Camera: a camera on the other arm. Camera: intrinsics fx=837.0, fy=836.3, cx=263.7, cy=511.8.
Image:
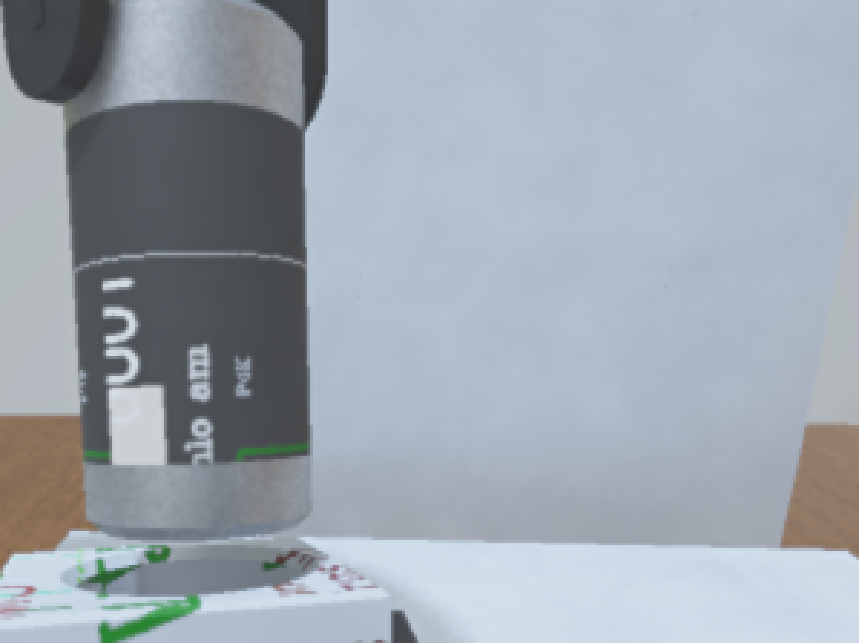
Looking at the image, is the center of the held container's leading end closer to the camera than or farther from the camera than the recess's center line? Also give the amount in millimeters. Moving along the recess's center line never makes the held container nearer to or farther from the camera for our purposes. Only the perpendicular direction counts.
Hard to tell from this view: somewhere between 5.0 mm closer and 5.0 mm farther. A closer look or another angle would help.
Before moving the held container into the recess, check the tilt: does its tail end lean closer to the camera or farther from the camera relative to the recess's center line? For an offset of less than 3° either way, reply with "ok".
ok
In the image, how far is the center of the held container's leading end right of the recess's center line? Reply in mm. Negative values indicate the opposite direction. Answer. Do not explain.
1.9
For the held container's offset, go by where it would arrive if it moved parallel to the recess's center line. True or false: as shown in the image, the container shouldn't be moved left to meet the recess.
False
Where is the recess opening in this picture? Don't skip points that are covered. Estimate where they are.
(191, 567)
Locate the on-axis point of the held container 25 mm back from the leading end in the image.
(194, 358)
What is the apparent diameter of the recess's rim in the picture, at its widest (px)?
231
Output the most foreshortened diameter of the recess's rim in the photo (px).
44
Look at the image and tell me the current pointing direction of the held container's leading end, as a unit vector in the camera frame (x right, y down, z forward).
[0.03, 0.99, 0.12]
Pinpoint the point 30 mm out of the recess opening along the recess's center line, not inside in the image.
(182, 372)
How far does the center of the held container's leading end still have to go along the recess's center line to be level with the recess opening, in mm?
6.9 mm
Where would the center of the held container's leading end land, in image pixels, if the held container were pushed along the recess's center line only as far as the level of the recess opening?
(203, 570)
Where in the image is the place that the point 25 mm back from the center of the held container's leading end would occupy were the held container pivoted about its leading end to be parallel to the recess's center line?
(194, 358)
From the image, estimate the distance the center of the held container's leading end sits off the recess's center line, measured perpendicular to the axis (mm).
3.2
